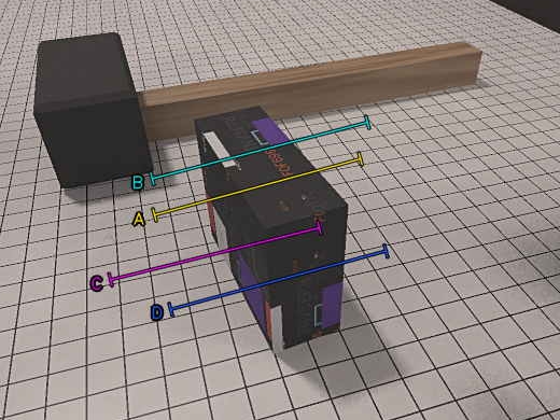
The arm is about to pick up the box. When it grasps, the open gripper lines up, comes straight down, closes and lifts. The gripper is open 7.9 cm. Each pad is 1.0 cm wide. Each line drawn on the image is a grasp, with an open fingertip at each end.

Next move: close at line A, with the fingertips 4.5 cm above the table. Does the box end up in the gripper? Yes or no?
Yes
